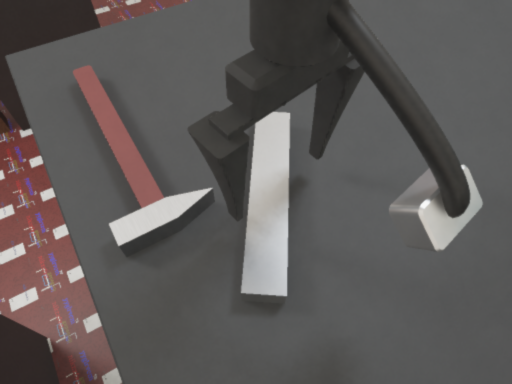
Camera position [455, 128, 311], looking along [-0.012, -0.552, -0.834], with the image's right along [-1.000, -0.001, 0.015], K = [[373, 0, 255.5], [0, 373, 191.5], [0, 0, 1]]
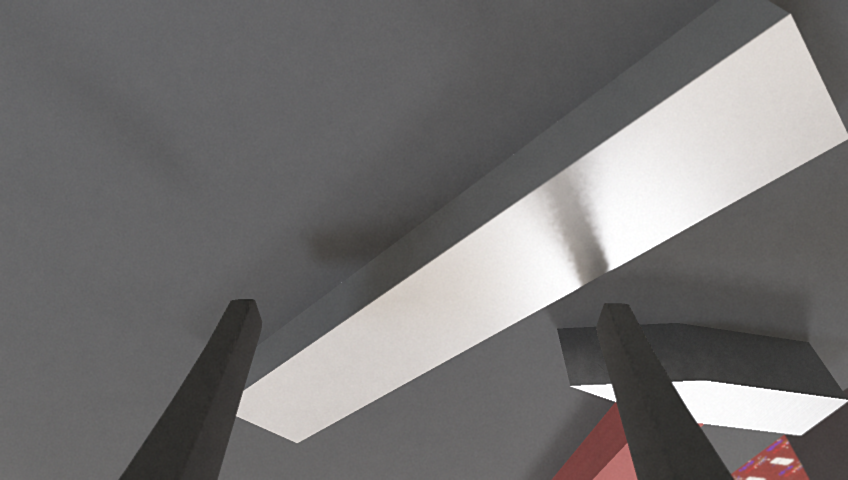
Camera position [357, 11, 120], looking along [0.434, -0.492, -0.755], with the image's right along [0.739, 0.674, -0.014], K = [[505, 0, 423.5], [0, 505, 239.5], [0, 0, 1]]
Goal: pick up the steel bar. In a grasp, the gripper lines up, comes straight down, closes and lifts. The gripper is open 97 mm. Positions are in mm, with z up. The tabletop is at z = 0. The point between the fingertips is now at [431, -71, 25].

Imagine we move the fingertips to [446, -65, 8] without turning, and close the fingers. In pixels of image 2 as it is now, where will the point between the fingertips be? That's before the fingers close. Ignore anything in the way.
[476, 282]

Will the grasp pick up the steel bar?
No

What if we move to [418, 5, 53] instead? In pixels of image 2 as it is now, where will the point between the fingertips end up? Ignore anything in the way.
[693, 181]

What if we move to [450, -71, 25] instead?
[474, 341]

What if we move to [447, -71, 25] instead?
[469, 338]

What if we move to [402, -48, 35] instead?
[400, 240]
